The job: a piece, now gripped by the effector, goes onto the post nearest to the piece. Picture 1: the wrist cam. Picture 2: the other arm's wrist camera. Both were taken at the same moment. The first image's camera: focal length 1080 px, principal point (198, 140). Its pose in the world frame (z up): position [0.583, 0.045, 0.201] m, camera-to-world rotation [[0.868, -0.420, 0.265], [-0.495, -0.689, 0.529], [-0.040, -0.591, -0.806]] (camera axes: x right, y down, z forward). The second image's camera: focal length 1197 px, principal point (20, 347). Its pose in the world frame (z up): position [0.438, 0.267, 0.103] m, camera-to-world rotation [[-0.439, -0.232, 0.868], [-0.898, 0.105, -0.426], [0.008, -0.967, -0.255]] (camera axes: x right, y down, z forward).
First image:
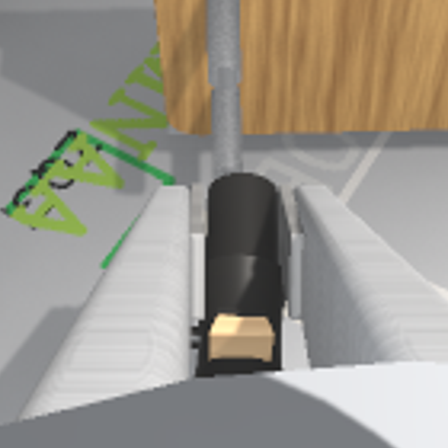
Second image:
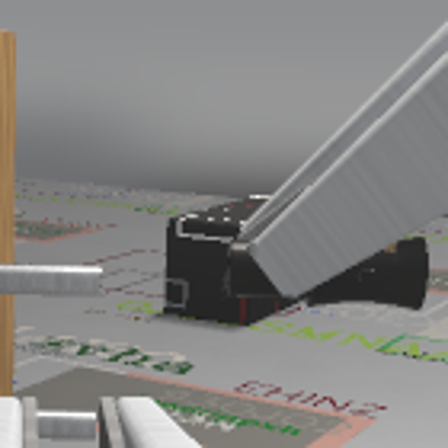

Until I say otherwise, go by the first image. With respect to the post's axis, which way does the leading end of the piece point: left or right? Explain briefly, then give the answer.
Leading end at (242, 191)
30 mm back along its center line: (239, 366)
If it were straight, that would be at (247, 366)
The difference has a component of 8.7 px left
At about 7.02 px/mm, that's 8.7 / 7.02 = 1.2 mm
Its rear end leans asin(1.2 / 30) = 2° that way, so its leading end points right
Answer: right
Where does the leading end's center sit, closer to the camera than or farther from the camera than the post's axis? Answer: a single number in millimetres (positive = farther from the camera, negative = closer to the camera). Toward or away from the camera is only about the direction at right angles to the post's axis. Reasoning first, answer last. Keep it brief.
The first image: leading end at (242, 191), post at (224, 78)
The second image: leading end at (228, 268), post at (100, 281)
Let g be the gap along the axis, d the offset away from the first image's camera, and s the offset to the right in the first image
s ≈ 2.6 mm
In the first image it looks 17.9 mm out along the axis: 0.77 g + 0.64 d - 0.01 s = 17.9
In the second image it looks -3.1 mm across the axis (down is positive): 0.98 d - 0.2 s = -3.1
Solving: g = 25.5 mm, d = -2.6 mm
Answer: -2.6
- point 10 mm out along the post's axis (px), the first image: (225, 124)
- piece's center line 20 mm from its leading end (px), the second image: (330, 271)
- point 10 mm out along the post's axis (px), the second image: (150, 282)
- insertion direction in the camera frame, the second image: [-1.00, -0.02, 0.06]
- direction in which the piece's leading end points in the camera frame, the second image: [-0.99, -0.03, 0.10]
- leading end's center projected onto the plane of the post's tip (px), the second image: (100, 265)
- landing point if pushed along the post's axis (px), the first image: (239, 68)
